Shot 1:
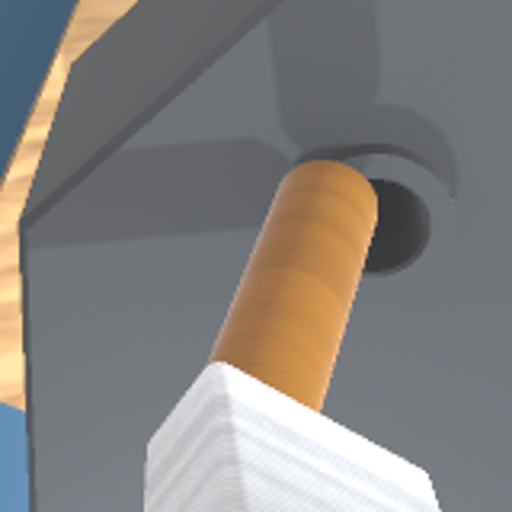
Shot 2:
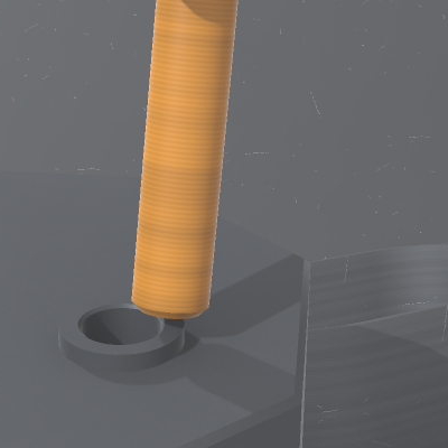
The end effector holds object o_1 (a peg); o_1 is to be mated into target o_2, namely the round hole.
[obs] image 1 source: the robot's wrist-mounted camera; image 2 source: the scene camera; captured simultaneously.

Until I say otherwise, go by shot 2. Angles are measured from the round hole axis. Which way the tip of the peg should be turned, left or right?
It should be turned to the right.

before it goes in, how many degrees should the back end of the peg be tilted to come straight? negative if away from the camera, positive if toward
+13°

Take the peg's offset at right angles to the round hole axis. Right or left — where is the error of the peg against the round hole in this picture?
Right

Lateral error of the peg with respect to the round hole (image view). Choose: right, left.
Right
